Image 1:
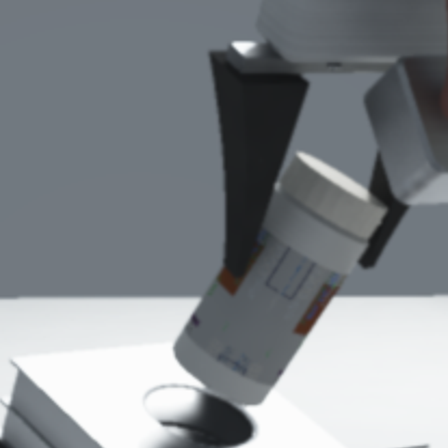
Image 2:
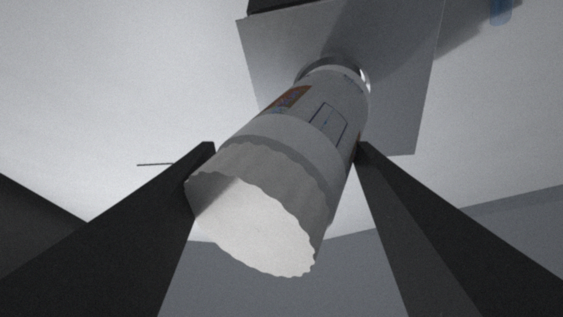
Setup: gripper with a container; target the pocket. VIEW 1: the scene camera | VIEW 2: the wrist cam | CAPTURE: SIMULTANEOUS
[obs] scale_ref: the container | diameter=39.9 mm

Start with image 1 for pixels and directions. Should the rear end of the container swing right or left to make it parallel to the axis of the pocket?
left
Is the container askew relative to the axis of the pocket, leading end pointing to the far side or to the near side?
near side
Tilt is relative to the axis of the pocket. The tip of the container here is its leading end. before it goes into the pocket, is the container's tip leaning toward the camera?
yes
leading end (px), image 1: (214, 379)
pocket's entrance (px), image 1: (201, 414)
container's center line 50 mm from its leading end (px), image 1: (287, 265)
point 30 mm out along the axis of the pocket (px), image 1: (224, 344)
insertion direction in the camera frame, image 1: [-0.26, 0.85, 0.45]
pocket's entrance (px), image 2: (330, 94)
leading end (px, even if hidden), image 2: (331, 102)
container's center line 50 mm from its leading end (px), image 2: (296, 153)
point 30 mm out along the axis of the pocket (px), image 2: (332, 116)
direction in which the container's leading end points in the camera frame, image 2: [0.41, -0.56, 0.72]
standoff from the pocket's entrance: 16 mm
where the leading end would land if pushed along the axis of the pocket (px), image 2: (330, 92)
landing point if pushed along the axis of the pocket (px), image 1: (202, 416)
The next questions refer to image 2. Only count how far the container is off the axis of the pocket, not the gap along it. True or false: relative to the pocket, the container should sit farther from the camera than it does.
True
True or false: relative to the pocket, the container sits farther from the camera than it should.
False
